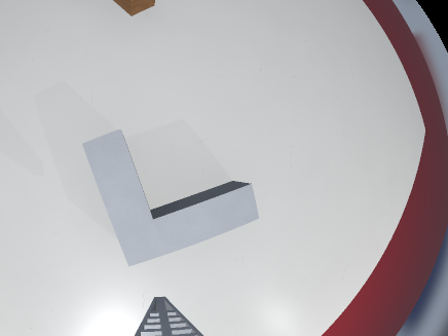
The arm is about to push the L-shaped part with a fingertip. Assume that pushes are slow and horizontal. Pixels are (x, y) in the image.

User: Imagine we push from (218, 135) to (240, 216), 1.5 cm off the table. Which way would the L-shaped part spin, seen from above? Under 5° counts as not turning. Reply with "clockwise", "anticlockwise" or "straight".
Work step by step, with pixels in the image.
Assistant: In the image, it goes mostly down.
The center of mass is at (162, 205).
The push's line passes right of the center of mass.
Pushing down, right of the center of mass, turns it clockwise.
Answer: clockwise
